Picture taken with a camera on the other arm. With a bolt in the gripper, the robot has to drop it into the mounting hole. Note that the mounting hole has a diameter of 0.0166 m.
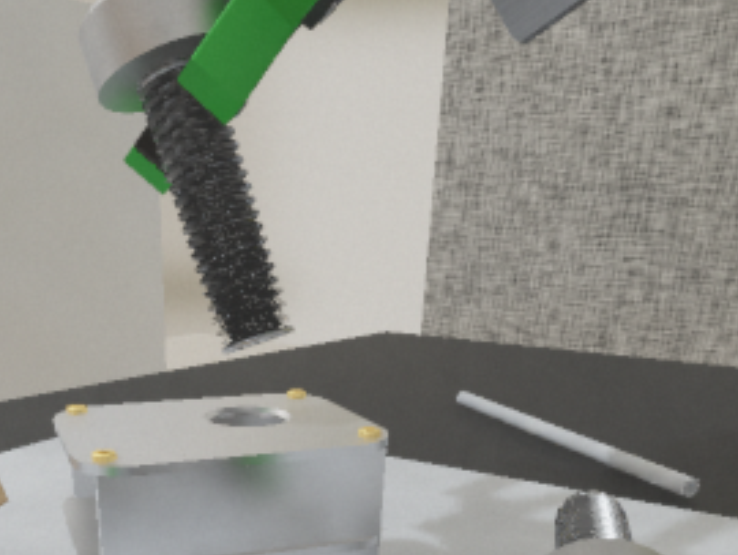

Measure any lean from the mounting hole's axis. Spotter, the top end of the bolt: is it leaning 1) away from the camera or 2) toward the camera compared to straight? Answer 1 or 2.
1
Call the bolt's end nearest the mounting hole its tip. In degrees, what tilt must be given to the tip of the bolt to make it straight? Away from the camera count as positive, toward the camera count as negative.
+9.6°
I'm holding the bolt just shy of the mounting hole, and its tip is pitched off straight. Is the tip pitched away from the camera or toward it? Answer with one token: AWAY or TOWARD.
TOWARD
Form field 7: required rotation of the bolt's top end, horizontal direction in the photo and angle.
Right, 18.4°
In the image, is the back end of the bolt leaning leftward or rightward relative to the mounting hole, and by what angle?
Leftward, 18.4°
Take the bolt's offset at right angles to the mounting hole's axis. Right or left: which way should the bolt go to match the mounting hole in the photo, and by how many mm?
Left, 2 mm
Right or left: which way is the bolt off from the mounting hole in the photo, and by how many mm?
Right, 2 mm
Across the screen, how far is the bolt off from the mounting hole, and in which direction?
2 mm to the right
